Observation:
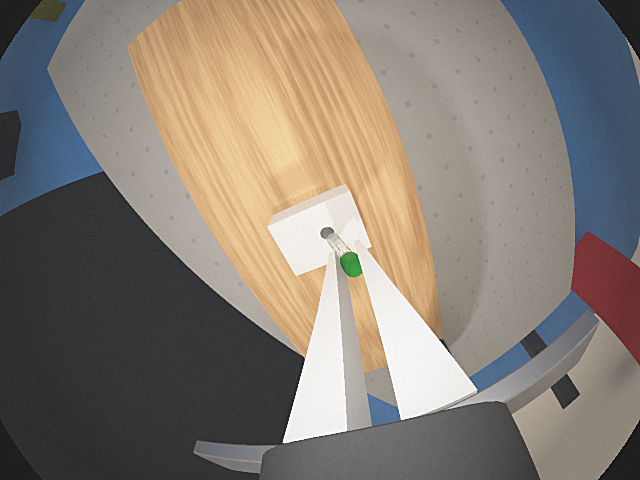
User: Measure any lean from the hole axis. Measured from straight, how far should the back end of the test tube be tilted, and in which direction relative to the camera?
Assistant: 6°, away from the camera
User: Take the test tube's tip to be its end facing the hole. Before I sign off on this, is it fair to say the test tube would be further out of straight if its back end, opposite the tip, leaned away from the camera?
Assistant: No
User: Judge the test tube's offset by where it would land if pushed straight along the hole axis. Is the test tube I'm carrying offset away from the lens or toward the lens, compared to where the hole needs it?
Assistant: It's offset away from the lens.
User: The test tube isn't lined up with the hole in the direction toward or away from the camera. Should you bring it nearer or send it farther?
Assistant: Nearer
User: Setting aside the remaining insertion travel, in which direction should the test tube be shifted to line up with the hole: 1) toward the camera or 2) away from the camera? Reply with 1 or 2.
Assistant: 1
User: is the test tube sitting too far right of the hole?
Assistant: yes
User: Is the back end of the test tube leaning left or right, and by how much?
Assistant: Right, 10°
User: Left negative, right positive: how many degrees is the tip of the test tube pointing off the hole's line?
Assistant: -10°
